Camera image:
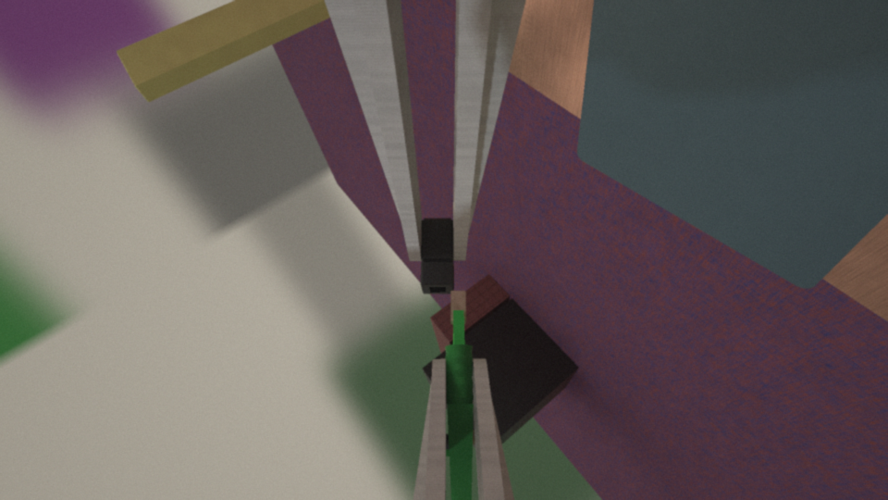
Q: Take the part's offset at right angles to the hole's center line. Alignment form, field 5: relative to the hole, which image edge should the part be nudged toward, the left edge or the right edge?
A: Left edge
